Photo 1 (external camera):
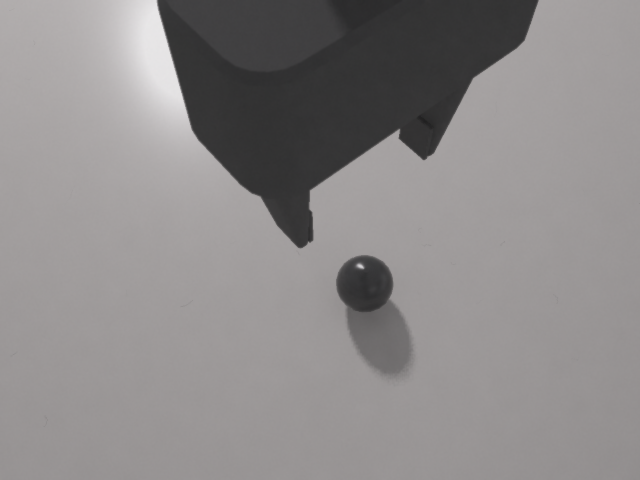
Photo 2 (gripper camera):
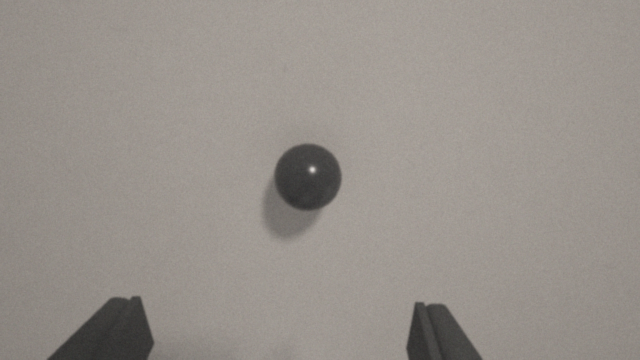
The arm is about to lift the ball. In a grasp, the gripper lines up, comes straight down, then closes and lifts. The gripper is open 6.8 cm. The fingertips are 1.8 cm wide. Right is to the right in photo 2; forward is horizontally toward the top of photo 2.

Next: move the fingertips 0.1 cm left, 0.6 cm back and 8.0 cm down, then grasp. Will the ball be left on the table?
Yes

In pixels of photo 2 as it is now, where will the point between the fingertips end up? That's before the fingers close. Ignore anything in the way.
(297, 190)
